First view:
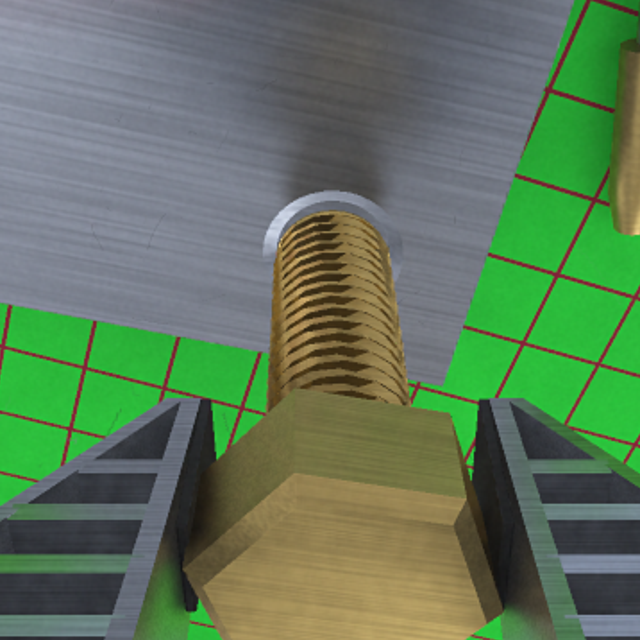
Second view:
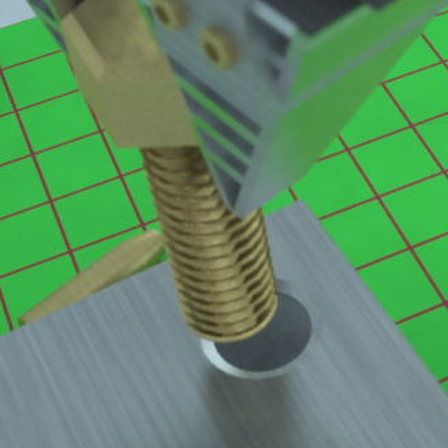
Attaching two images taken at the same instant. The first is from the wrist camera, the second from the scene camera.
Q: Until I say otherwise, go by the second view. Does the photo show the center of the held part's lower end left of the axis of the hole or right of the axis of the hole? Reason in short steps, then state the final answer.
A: Tip at [230, 306], hole at [261, 326]
Gap along the axis ≈ 10.3 mm
Pushed straight in, it lands at [238, 344]
Its miss has a component of 25.8 px left
Scale that way ≈ 6.0 px/mm
Offset = 25.8 / 6.0 = 4.3 mm
Answer: left

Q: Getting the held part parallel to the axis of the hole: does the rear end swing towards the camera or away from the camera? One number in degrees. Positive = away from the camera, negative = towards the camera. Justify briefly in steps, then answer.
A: If it were straight, the held part would be seen about 38° from end-on
It's seen about 41° from end-on
Its rear end leans 41 - 38 = 3° away from the camera, so its tip points towards the camera
Answer: -3

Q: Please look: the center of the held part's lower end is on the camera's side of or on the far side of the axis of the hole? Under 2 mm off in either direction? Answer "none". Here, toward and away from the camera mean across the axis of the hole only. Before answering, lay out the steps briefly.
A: The second view: tip at [230, 306], hole at [261, 326]
The first view: tip at [331, 259], hole at [333, 255]
Let g be the gap along the axis, d the offset away from the second view's camera, and s the offset to the right in the second view
s ≈ -4.3 mm
In the second view it looks 4.2 mm out along the axis: 0.6 g + 0.8 d + 0.01 s = 4.2
In the first view it looks -0.2 mm across the axis (right is positive): 0.88 d - 0.47 s = -0.2
Solving: g = 10.4 mm, d = -2.5 mm
Answer: camera's side

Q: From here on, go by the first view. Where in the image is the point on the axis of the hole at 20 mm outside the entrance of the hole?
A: [331, 327]

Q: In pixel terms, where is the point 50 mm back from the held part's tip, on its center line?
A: [343, 519]

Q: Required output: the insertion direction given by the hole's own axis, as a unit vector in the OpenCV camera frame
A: [0.00, -0.52, 0.85]

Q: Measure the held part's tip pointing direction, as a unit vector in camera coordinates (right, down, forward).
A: [-0.03, -0.54, 0.84]

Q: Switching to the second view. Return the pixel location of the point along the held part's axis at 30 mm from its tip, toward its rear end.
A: [202, 174]

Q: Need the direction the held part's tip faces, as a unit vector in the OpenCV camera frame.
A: [0.06, 0.73, 0.68]

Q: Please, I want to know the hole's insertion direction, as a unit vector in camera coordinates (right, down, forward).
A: [0.05, 0.70, 0.71]

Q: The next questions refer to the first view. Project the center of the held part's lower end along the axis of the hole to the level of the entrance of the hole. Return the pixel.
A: [332, 225]
